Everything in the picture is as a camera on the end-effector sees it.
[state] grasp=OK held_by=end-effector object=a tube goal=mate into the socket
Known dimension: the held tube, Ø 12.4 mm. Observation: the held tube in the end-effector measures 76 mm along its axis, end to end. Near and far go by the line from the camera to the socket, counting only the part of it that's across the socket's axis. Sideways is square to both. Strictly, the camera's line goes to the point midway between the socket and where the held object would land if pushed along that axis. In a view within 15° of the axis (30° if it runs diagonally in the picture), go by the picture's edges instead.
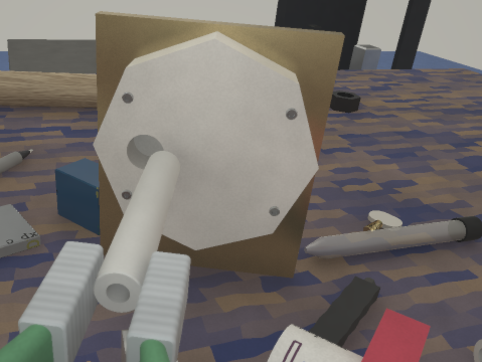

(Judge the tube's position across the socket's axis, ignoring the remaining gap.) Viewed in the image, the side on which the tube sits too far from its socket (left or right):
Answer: Right
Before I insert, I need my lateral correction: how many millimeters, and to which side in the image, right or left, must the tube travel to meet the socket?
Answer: 8.6 mm, left
